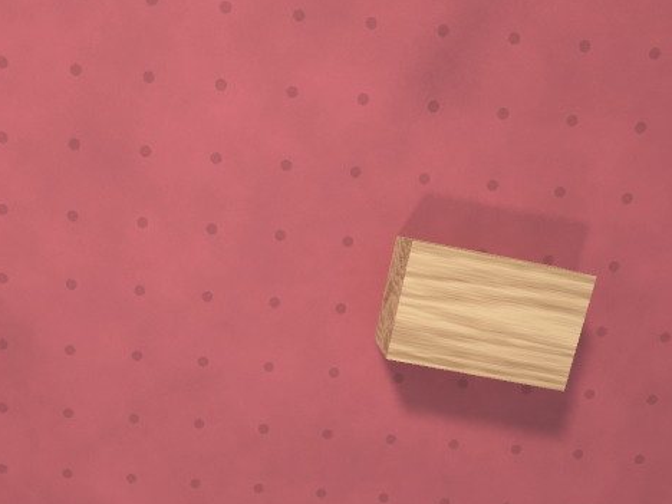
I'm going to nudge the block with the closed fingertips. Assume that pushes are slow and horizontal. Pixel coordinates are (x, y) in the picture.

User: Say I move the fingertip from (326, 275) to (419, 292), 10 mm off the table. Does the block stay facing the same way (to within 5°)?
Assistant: Yes.
